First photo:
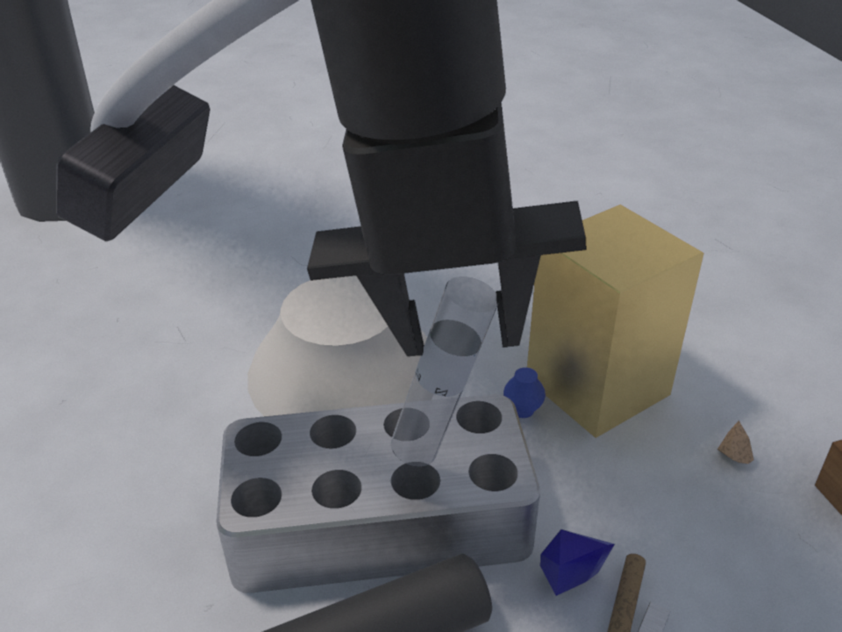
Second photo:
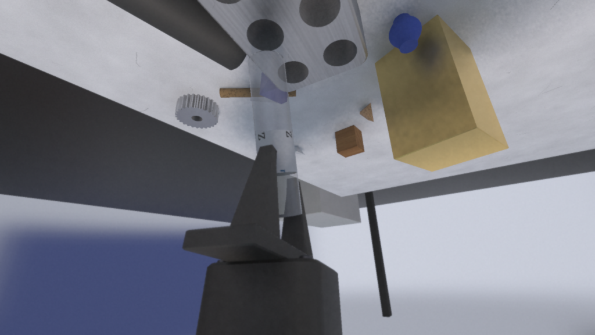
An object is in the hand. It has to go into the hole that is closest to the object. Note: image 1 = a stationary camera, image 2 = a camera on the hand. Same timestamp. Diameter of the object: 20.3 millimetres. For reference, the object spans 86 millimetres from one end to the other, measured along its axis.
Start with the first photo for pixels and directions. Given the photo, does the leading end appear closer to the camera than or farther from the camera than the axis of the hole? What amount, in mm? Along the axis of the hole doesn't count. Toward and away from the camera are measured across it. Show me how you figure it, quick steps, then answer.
The first photo: leading end at (413, 449), hole at (415, 480)
The second photo: leading end at (266, 60), hole at (265, 36)
Let g be the gap along the axis, d the offset away from the first photo's camera, and s the offset to the right in the first photo
s ≈ -0.6 mm
In the first photo it looks 13.0 mm out along the axis: 0.65 g + 0.76 d = 13.0
In the second photo it looks 11.6 mm out along the axis: 0.65 g - 0.36 d + 0.66 s = 11.6
Solving: g = 19.0 mm, d = 0.9 mm
=> Farther, 0.9 mm

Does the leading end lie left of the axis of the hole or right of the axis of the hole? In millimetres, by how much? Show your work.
Leading end at (413, 449), hole at (415, 480)
Gap along the axis ≈ 18.9 mm
Pushed straight in, it lands at (414, 478)
Its miss has a component of 1.4 px left
Scale that way ≈ 2.29 px/mm
Offset = 1.4 / 2.29 = 0.6 mm
=> Left, 0.6 mm

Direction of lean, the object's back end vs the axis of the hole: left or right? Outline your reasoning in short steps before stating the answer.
Leading end at (413, 449)
50 mm back along its center line: (445, 364)
If it were straight, that would be at (411, 360)
The difference has a component of 33.9 px right
At about 2.59 px/mm, that's 33.9 / 2.59 = 13.1 mm
Its back end leans asin(13.1 / 50) = 15° that way, so its leading end points left
=> Right

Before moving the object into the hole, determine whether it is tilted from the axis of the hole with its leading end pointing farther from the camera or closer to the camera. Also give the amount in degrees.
Farther, 1°
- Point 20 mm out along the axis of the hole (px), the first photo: (414, 448)
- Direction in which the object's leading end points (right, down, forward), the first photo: [-0.25, 0.75, 0.61]
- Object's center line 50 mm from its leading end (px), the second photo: (275, 148)
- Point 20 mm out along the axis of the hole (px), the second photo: (265, 62)
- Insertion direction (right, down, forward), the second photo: [-0.04, -0.93, 0.36]
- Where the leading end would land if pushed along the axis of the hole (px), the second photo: (266, 34)

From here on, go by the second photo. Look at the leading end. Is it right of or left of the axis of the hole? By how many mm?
Right, 0.4 mm

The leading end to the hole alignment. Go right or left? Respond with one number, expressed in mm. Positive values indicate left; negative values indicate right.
0.4
